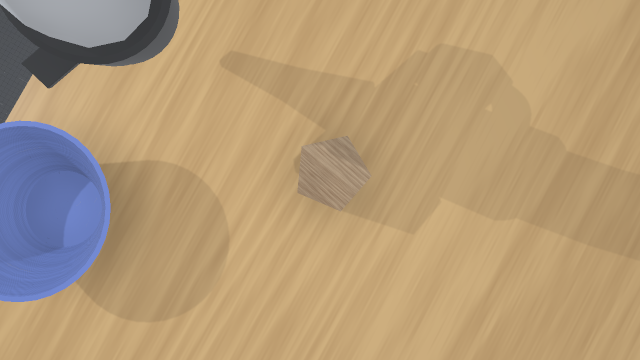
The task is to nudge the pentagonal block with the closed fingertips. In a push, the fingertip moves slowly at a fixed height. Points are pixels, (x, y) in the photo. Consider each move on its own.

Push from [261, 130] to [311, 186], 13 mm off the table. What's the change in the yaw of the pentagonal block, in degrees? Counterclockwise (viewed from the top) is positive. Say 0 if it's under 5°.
30

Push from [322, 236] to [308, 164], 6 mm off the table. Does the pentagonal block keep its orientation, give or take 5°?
No.

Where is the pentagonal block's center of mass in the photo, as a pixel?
[331, 174]

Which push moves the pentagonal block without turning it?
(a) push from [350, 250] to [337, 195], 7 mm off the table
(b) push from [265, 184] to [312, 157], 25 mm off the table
(a)
